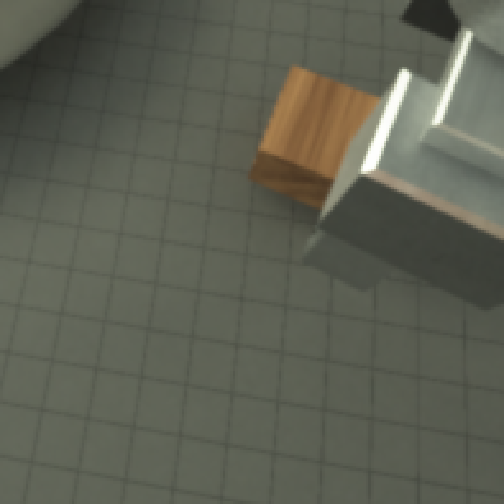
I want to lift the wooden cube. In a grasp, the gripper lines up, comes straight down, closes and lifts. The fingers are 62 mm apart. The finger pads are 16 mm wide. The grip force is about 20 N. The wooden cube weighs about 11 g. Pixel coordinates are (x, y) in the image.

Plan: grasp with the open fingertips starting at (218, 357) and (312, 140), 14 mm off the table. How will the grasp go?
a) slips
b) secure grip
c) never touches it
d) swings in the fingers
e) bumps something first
e
